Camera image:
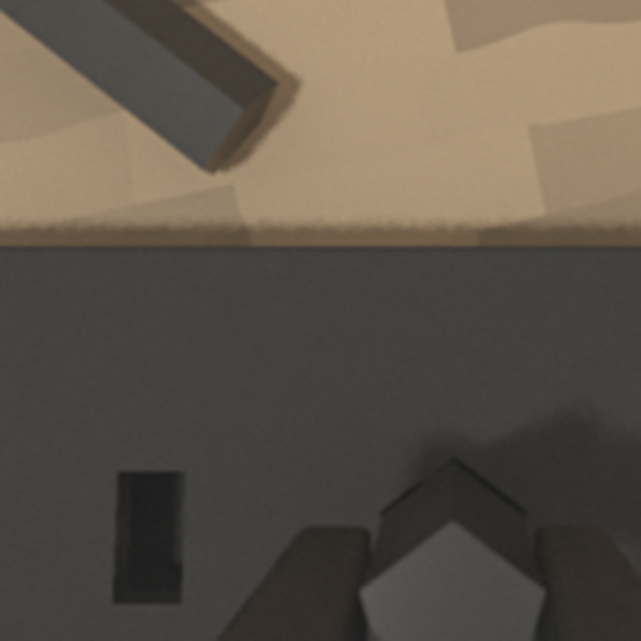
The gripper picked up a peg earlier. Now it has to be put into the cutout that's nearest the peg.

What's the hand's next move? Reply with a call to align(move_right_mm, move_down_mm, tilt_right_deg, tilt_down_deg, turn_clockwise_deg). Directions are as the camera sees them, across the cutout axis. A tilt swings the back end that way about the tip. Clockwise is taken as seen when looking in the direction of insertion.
align(0.1, 0.2, 0, 0, 0)
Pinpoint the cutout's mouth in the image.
x=453, y=537
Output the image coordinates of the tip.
x=452, y=537
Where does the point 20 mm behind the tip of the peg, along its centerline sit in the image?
x=452, y=579
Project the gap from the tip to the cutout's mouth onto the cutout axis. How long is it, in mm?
Can't tell exactly when looking along the axis: about 0 to 15 mm. A side view would settle it.
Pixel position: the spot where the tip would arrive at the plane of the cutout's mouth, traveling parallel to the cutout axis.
x=452, y=534
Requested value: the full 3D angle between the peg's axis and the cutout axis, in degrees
0
